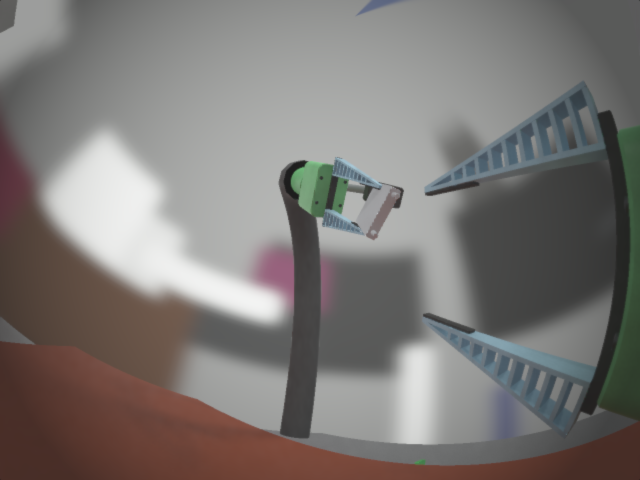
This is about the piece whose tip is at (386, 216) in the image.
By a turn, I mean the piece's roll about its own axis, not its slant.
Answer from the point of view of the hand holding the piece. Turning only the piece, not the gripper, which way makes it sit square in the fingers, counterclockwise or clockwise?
clockwise
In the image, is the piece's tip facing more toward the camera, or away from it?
toward
